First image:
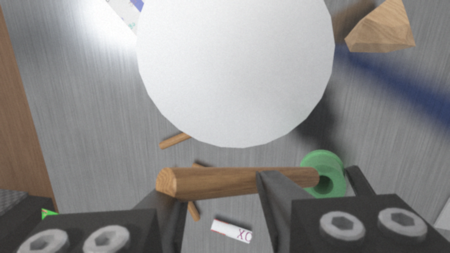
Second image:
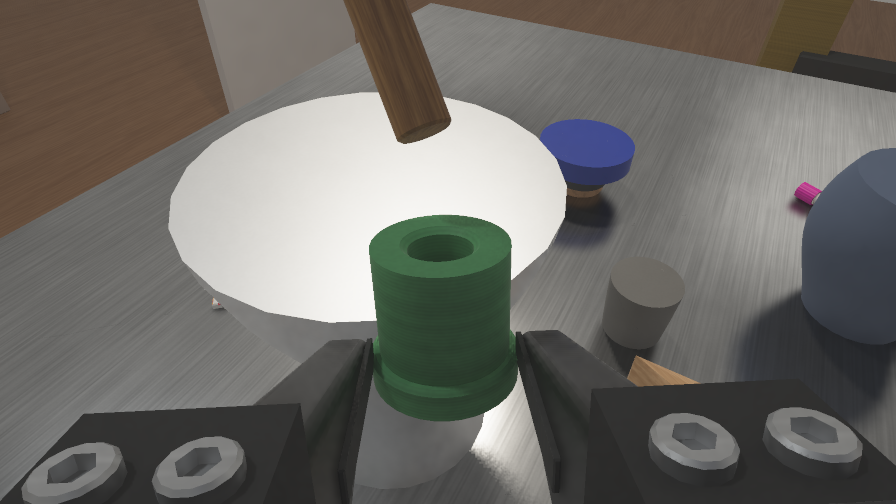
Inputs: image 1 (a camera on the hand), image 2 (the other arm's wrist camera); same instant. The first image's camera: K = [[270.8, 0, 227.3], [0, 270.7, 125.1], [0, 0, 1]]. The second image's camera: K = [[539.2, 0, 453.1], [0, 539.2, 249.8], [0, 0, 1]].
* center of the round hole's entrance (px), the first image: (322, 185)
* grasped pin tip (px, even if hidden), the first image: (310, 176)
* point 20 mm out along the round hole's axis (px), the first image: (324, 204)
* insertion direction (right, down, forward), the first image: [0.29, -0.17, 0.94]
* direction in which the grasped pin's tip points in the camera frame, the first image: [0.70, 0.10, 0.70]
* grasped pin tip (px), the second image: (425, 133)
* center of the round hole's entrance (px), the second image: (440, 242)
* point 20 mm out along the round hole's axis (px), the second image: (434, 103)
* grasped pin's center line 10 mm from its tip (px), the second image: (401, 71)
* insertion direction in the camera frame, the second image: [0.03, 0.89, 0.45]
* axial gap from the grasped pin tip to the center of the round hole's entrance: 13 mm
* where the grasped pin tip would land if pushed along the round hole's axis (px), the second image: (429, 214)
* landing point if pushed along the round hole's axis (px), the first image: (310, 167)
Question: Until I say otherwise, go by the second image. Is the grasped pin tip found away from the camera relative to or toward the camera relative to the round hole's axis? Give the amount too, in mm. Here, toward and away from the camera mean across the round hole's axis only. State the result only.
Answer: away, 11 mm
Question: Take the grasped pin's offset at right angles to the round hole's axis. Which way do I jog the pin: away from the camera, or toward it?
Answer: toward
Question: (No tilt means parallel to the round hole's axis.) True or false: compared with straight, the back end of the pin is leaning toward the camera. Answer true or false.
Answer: false
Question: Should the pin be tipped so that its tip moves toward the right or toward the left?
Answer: Its tip should move toward the left.
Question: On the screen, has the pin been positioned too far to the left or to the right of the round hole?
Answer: It has been positioned too far to the left.
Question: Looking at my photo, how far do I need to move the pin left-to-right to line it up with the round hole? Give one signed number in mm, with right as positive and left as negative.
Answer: +1 mm
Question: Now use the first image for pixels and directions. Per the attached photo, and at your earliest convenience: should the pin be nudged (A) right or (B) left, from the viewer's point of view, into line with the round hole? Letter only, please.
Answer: A
